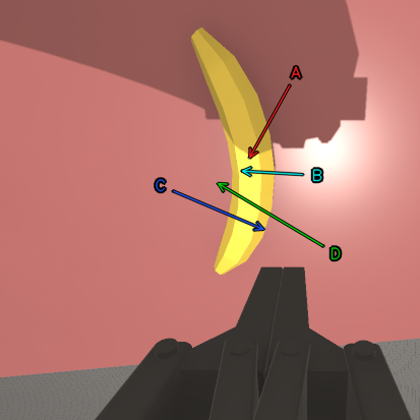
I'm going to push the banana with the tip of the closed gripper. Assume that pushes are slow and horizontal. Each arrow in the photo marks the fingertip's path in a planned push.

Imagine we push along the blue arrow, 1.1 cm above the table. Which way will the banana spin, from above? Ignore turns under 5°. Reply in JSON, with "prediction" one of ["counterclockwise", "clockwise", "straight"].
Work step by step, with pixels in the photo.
The push goes from (173, 191) to (263, 229).
In the photo, it goes mostly right.
The center of mass is at (242, 171).
The push's line passes below the center of mass.
Pushing right, below the center of mass, turns it counterclockwise.
Answer: {"prediction": "counterclockwise"}
